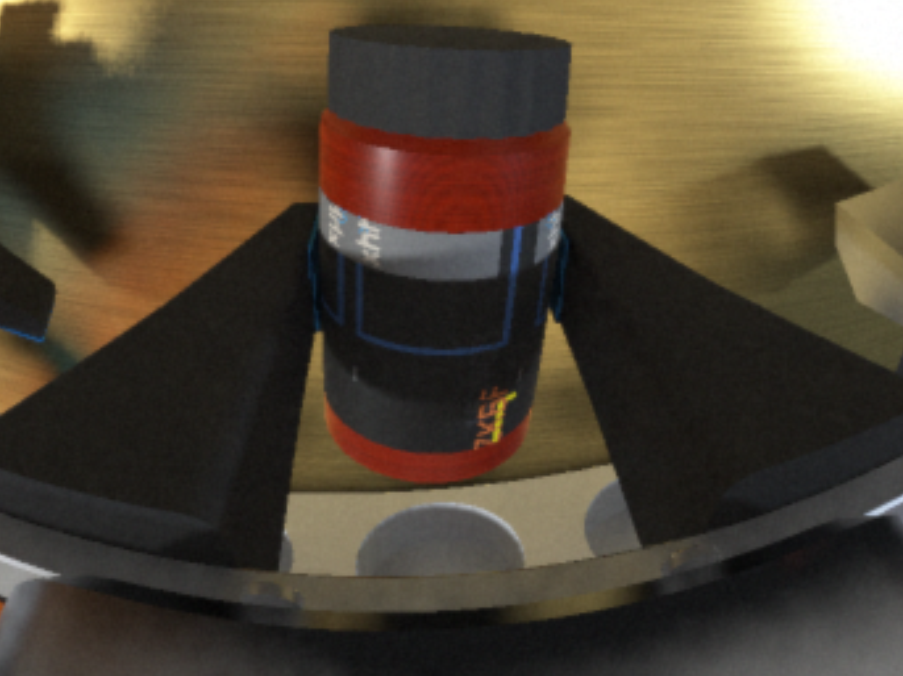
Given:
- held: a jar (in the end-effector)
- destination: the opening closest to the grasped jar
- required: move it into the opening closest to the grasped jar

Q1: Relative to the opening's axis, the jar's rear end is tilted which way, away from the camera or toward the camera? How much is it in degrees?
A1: Away, 0.2 deg

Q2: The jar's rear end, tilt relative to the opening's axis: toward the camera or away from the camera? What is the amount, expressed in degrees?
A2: Away, 0.2 deg

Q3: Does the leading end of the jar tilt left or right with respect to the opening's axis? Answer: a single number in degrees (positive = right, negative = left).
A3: -6.9

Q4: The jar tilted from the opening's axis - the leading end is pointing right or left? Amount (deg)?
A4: Left, 6.9 deg

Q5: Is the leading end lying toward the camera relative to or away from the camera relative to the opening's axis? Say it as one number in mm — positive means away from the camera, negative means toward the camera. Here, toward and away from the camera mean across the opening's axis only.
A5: -0.4

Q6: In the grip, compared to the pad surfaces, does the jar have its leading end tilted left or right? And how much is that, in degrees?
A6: Left, 3.3 deg

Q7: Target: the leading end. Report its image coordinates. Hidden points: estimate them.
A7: [427, 418]

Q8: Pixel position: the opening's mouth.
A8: [439, 560]

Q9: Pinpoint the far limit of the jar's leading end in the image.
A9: [421, 366]

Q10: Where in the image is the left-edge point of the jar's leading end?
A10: [335, 416]

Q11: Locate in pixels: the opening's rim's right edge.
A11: [523, 549]

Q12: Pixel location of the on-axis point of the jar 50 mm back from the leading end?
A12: [441, 199]

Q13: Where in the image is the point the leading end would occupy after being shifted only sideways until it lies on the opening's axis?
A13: [423, 417]

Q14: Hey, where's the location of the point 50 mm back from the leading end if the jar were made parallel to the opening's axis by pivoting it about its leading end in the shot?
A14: [406, 201]

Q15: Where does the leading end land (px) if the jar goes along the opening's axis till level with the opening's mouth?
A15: [442, 561]
